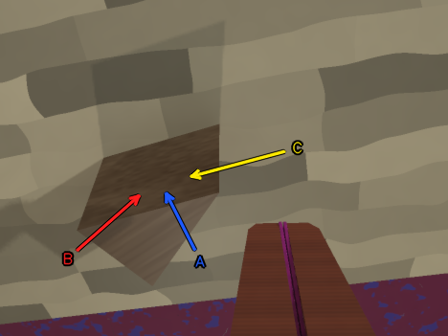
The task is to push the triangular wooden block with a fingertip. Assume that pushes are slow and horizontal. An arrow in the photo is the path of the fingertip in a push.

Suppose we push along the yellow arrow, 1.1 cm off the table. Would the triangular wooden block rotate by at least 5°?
Yes
